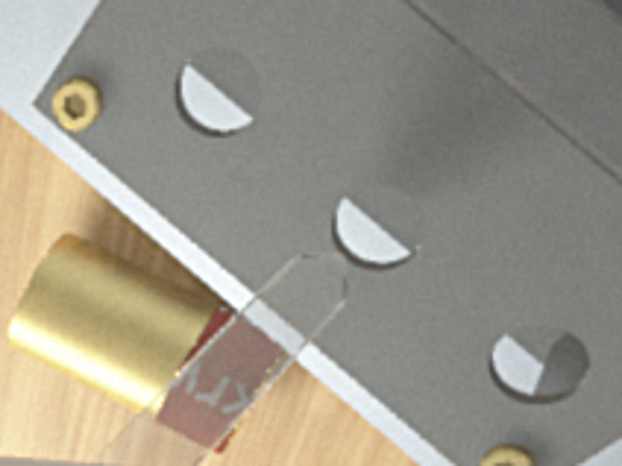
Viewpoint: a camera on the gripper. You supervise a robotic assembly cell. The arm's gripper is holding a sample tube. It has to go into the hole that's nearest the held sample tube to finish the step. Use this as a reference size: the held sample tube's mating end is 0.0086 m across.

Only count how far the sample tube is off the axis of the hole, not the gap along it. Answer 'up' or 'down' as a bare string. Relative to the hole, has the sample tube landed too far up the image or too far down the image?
down
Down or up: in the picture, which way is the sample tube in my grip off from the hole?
down
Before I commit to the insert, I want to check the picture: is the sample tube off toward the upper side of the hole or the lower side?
It's off toward the lower side in the picture.
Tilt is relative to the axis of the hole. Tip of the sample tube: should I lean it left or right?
Left.
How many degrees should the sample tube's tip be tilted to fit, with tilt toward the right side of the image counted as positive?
-6°
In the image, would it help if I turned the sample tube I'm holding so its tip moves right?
No
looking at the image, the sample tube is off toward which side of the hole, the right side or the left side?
the left side
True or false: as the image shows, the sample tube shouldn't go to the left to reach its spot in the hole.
True
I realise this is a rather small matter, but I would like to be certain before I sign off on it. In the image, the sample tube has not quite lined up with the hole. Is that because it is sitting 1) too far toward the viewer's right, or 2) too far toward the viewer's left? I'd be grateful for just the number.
2
